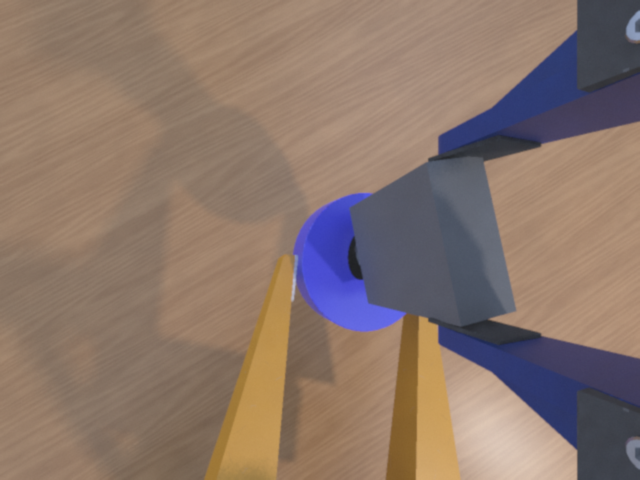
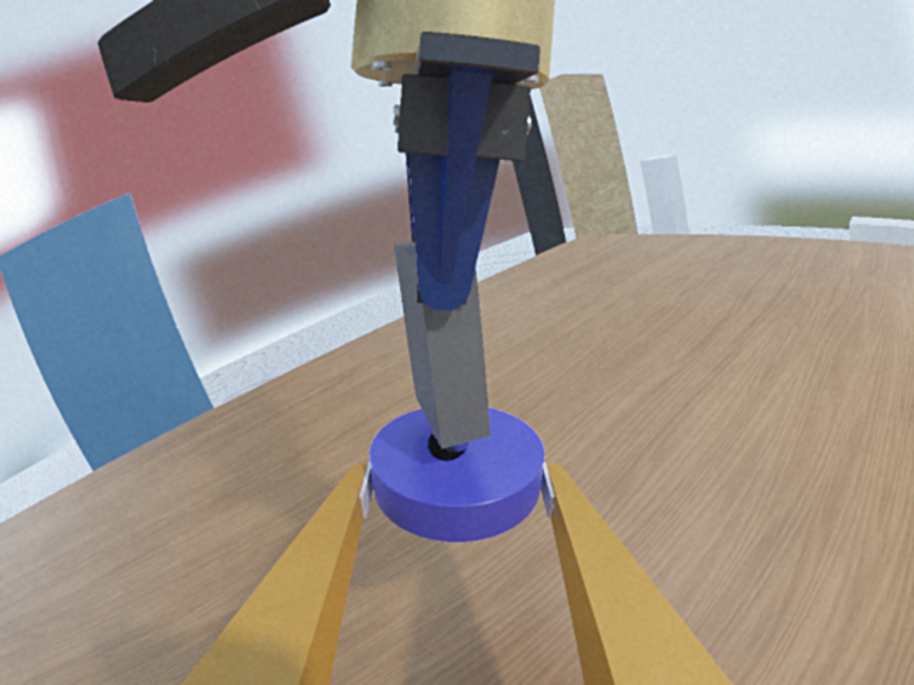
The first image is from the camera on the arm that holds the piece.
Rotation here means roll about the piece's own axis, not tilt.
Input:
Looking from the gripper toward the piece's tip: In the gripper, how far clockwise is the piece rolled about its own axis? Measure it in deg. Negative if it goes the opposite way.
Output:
-10

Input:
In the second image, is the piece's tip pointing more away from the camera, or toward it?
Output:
Away

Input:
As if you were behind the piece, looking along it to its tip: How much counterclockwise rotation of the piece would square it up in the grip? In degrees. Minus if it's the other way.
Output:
-10

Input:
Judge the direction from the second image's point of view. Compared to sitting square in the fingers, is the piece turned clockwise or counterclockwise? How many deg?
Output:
10° counterclockwise

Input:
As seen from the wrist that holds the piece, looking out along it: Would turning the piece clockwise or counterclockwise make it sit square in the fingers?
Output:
Clockwise
